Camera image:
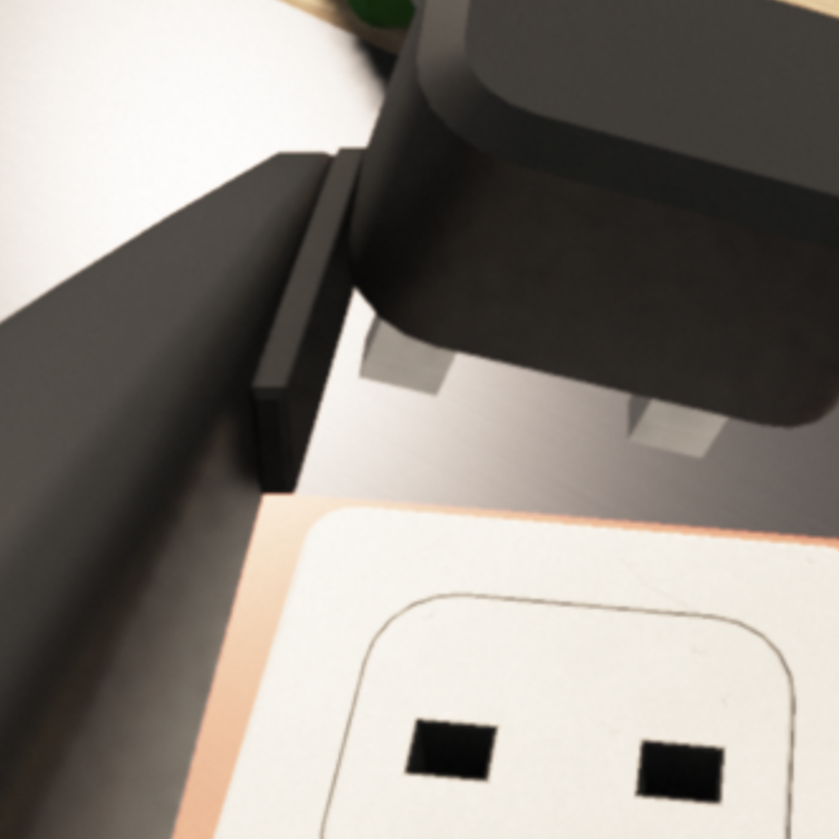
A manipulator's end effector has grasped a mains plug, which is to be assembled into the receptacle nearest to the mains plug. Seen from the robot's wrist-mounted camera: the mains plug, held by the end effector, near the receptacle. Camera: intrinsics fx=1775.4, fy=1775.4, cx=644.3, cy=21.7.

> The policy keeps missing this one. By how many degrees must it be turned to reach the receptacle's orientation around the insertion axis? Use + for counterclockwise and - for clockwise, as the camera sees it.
-6°
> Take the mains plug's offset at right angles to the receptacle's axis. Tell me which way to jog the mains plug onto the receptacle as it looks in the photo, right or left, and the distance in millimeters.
Right, 1 millimeter
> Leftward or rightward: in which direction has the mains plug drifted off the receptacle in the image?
Leftward
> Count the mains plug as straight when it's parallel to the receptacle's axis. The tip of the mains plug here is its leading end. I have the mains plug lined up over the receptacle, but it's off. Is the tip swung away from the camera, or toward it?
Away from the camera.
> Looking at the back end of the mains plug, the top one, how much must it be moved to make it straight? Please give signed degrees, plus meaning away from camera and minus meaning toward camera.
+5°
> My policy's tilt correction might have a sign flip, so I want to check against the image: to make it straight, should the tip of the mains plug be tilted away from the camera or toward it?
The tip should be tilted toward the camera.
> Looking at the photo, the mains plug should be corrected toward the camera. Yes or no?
Yes
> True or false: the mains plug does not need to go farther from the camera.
True
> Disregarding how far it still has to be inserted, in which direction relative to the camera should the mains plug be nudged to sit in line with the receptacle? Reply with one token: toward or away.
toward
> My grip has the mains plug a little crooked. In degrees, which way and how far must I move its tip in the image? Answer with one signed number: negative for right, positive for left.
-20°
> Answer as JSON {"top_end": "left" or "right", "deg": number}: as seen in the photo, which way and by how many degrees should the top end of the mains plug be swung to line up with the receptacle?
{"top_end": "left", "deg": 20}
